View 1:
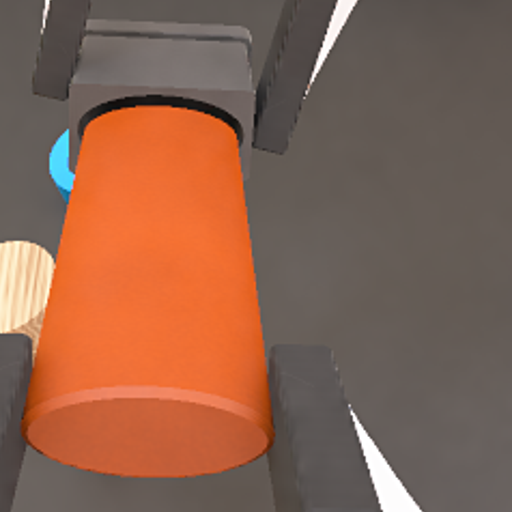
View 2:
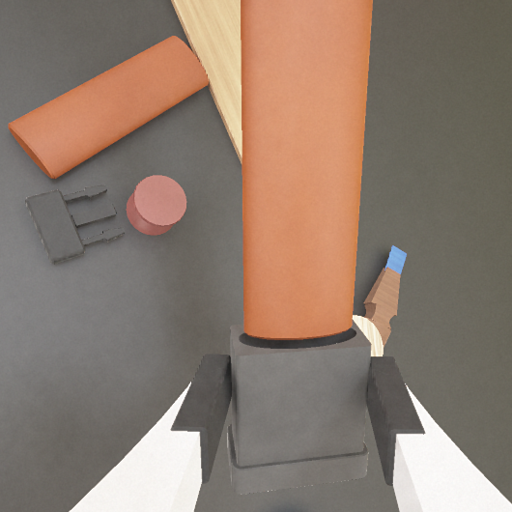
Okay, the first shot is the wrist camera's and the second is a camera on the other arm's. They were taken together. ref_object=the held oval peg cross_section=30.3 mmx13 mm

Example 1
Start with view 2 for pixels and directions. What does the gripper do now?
It's lined up and straight, so guide it straight in.
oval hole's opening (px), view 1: [160, 133]
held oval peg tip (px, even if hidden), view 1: [160, 135]
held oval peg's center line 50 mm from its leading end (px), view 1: [155, 249]
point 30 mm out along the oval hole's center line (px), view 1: [158, 194]
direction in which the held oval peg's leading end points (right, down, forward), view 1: [-0.01, -0.38, 0.92]
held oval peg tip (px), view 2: [298, 330]
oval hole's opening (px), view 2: [298, 335]
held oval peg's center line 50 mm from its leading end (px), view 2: [303, 143]
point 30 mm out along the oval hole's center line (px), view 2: [301, 229]
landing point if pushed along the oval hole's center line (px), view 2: [298, 335]
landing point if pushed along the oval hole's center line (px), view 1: [160, 133]
